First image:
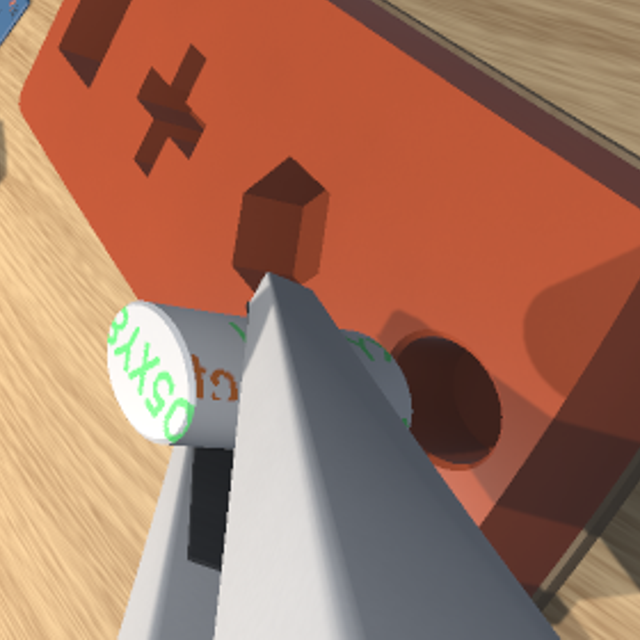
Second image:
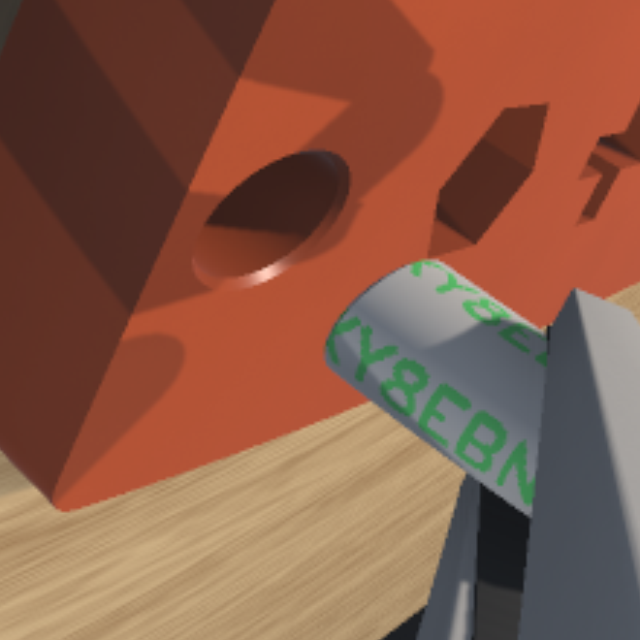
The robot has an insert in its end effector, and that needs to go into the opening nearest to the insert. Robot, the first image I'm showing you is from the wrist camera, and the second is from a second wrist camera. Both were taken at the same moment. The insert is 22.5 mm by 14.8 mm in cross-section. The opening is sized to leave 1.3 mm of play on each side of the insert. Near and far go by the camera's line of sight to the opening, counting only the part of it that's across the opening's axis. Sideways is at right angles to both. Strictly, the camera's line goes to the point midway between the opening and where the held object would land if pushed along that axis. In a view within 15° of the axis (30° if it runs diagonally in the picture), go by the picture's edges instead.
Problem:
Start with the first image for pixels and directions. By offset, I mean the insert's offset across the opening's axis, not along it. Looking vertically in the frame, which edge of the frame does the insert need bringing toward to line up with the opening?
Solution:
The bottom edge
